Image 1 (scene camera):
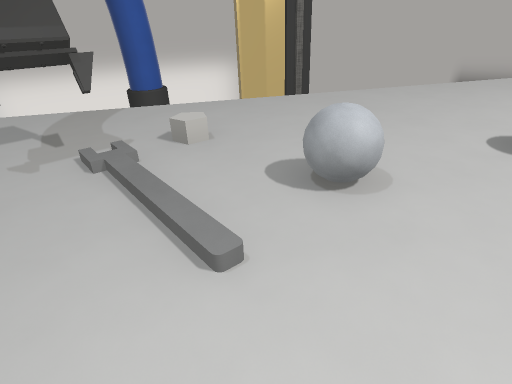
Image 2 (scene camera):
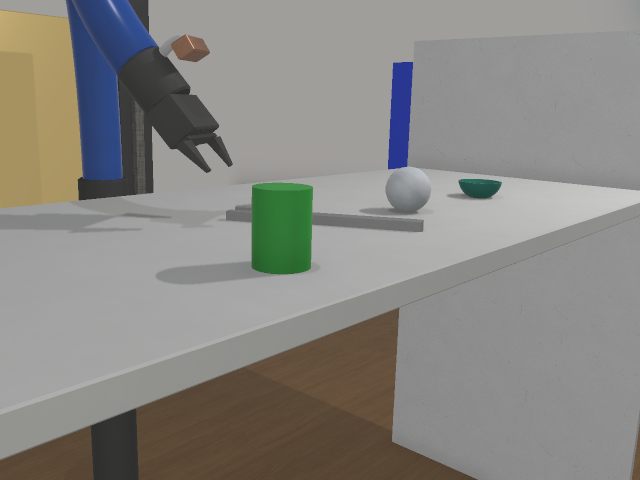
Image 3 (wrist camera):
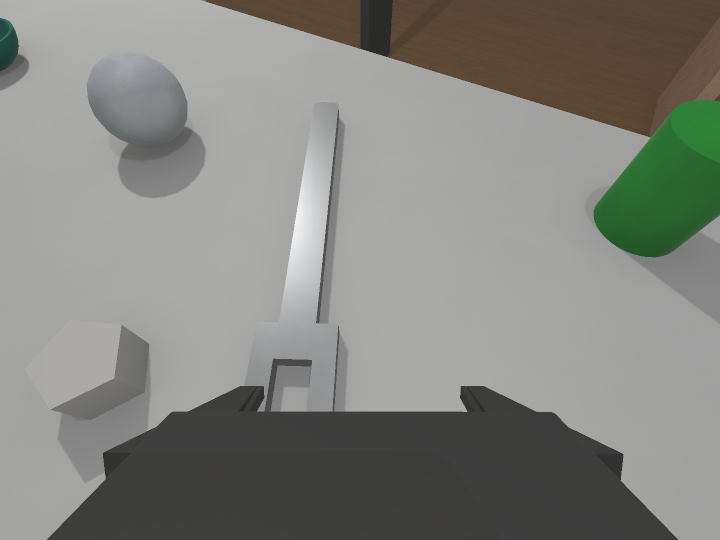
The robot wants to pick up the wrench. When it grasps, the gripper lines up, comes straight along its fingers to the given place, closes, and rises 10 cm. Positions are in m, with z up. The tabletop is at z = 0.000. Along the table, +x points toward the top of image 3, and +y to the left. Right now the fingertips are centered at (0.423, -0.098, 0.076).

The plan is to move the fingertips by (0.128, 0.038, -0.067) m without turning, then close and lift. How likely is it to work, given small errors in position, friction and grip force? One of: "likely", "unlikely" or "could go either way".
likely

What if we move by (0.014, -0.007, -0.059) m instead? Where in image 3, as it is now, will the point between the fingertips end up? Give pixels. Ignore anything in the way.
(375, 390)

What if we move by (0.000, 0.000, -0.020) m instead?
(362, 402)

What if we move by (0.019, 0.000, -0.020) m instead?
(361, 359)

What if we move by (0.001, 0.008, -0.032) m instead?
(344, 405)

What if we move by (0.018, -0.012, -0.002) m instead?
(390, 349)

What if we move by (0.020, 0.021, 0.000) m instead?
(313, 344)

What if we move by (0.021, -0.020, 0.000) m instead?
(409, 340)
